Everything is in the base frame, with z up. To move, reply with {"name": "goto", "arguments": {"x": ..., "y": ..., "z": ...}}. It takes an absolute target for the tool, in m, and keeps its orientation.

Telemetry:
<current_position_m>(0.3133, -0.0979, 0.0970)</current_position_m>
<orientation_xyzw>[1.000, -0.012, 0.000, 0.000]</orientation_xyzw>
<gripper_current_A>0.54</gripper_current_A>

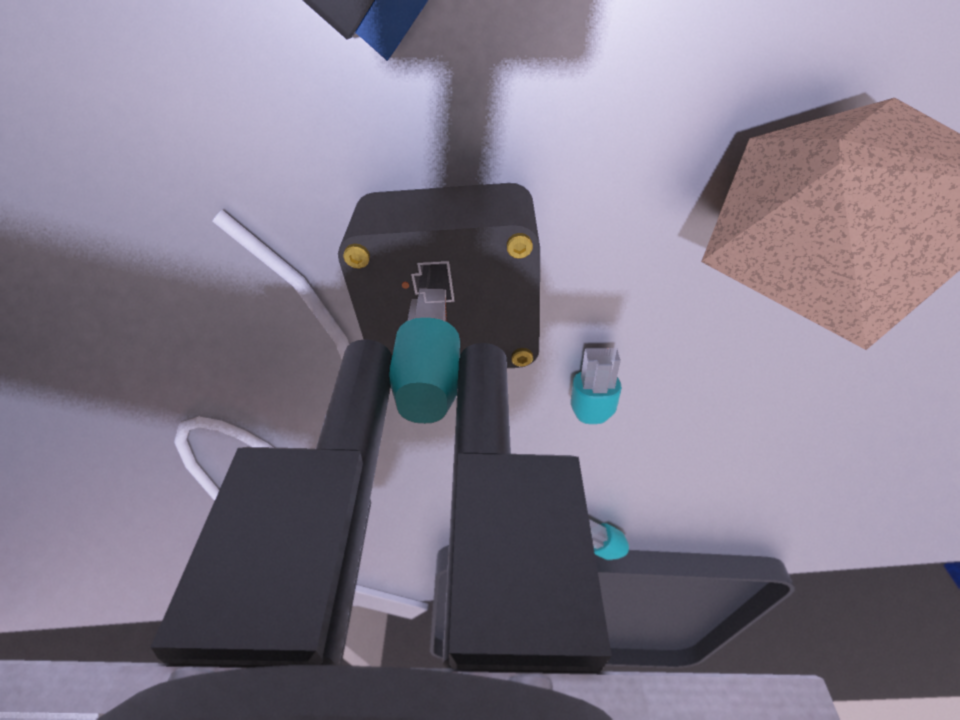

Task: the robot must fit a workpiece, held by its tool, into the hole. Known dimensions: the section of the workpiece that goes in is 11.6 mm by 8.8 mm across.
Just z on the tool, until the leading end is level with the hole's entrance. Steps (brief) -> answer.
Now at (0.3133, -0.0979, 0.0970)
Move by (0.0000, 0.0000, -0.0110)
x: 0.3133 + 0.0000 = 0.3133
y: -0.0979 + 0.0000 = -0.0979
z: 0.0970 - 0.0110 = 0.0860
Answer: {"name": "goto", "arguments": {"x": 0.3133, "y": -0.0979, "z": 0.0860}}
